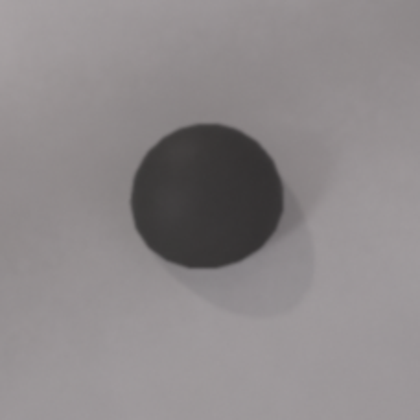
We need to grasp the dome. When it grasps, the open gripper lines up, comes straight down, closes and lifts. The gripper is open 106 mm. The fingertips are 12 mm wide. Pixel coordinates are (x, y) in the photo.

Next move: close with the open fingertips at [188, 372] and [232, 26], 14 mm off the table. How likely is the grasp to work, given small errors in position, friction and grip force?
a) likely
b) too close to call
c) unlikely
c
